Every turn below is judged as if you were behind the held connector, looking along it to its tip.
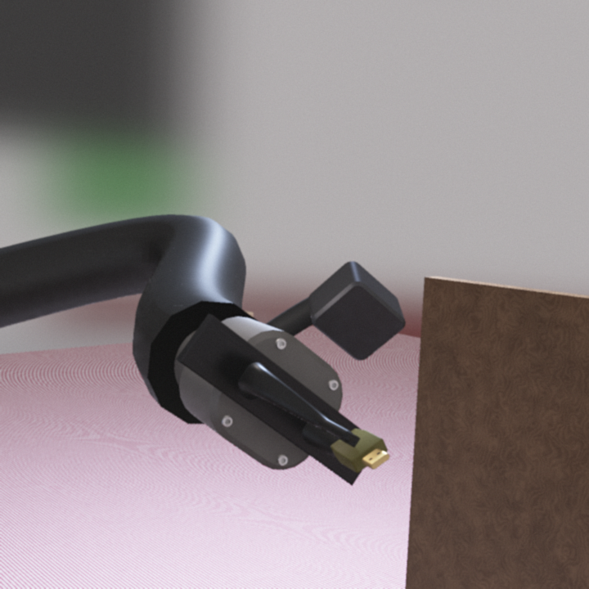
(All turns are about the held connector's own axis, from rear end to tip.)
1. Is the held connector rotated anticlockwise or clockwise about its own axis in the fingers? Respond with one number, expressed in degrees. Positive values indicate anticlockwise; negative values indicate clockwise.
24.6
